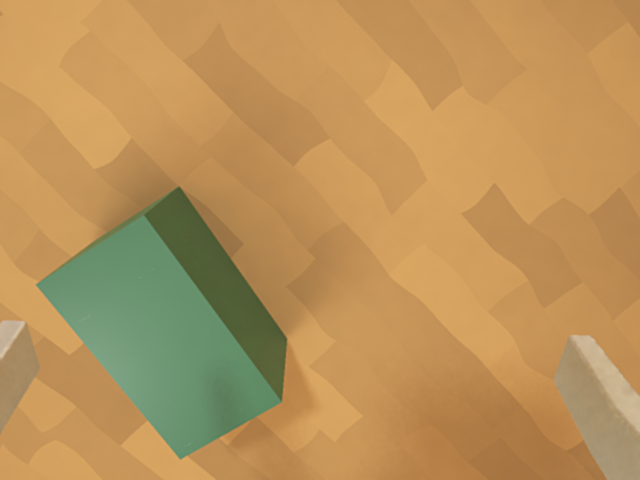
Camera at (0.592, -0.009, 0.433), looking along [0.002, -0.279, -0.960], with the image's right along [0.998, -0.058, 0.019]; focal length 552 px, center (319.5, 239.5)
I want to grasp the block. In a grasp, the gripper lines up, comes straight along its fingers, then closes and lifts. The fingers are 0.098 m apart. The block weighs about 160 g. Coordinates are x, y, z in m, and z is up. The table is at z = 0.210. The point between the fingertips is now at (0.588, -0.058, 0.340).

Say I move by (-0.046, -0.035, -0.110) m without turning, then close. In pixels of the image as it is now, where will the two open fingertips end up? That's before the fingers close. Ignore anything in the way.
(69, 303) and (319, 310)

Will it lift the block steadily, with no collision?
Yes.

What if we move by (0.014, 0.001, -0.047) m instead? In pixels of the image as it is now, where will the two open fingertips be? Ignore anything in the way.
(169, 258) and (534, 269)

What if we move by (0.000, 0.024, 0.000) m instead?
(5, 218) and (569, 236)
